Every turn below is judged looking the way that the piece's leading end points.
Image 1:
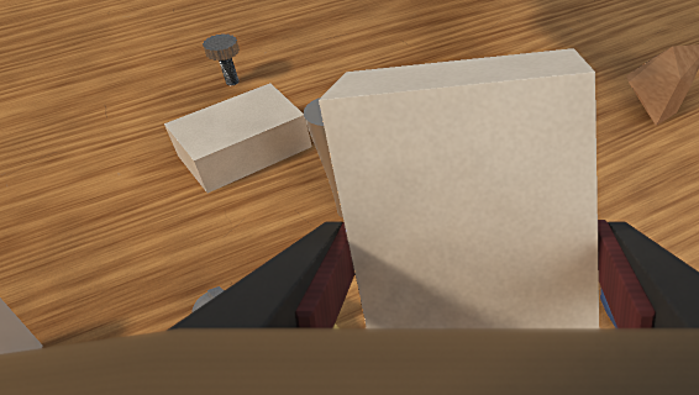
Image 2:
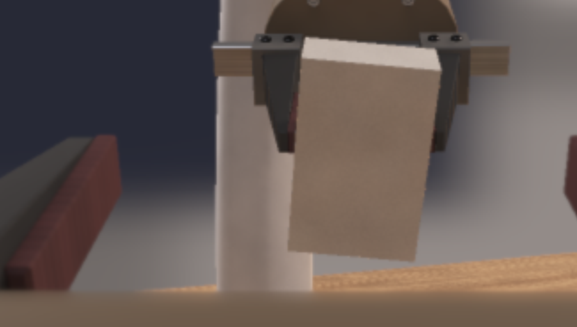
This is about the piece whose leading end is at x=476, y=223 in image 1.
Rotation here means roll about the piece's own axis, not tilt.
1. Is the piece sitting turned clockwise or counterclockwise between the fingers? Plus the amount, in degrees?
5.7° counterclockwise
